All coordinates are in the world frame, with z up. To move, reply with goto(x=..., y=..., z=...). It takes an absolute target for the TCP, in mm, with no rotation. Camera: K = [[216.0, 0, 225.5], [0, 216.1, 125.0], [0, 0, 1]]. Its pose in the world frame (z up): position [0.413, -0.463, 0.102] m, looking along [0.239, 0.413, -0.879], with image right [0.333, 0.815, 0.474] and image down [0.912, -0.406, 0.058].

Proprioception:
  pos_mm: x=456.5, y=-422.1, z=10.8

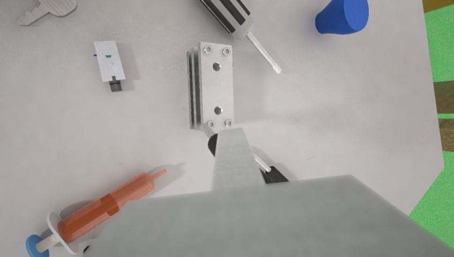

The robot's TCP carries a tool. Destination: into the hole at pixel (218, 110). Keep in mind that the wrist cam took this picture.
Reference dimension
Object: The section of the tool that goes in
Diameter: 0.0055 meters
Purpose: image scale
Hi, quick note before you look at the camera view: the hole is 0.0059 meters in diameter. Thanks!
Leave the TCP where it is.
goto(x=456.5, y=-422.1, z=10.8)

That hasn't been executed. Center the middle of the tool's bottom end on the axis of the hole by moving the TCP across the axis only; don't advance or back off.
goto(x=452.9, y=-405.4, z=10.8)
